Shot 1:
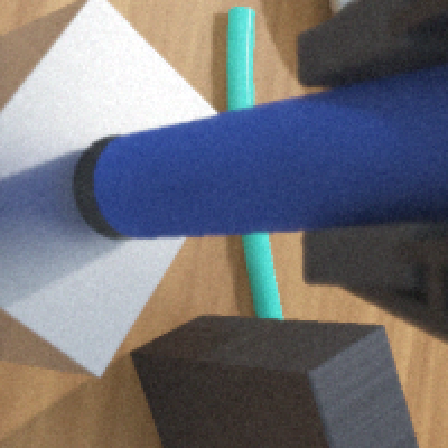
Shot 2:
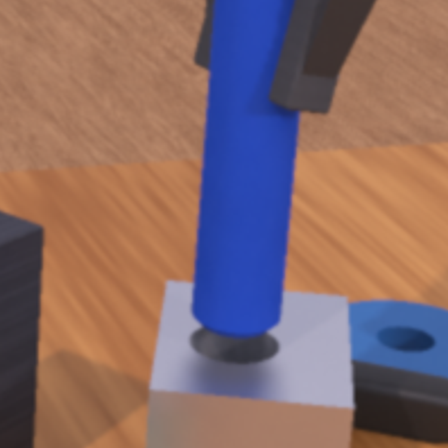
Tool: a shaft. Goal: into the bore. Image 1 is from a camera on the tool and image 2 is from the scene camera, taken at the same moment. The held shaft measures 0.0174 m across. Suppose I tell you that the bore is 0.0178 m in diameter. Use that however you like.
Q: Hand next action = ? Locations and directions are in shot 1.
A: It's lined up and straight, so guide it straight in.
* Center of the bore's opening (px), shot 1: (122, 187)
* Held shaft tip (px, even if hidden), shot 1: (137, 186)
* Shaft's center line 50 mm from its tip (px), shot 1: (352, 158)
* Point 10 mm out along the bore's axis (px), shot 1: (155, 183)
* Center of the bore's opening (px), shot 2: (234, 343)
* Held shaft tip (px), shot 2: (235, 322)
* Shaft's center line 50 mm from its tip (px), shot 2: (256, 77)
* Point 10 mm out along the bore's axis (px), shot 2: (238, 296)
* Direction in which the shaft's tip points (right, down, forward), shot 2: [-0.05, 0.94, 0.35]
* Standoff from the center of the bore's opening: 4 mm
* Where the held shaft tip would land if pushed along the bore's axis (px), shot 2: (233, 343)
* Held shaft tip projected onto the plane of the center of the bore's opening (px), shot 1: (123, 188)
